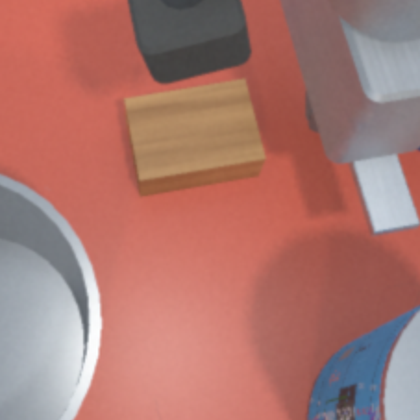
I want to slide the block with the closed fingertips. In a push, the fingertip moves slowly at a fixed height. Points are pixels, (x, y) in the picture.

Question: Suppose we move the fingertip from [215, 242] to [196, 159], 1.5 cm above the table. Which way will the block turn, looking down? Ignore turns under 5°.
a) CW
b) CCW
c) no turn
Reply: c
